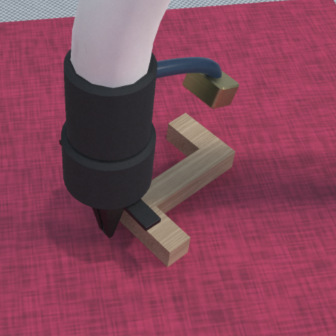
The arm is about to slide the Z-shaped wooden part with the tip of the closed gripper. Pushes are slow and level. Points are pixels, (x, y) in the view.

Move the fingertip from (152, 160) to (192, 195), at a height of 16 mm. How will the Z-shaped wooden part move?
It slides along with almost no turn.
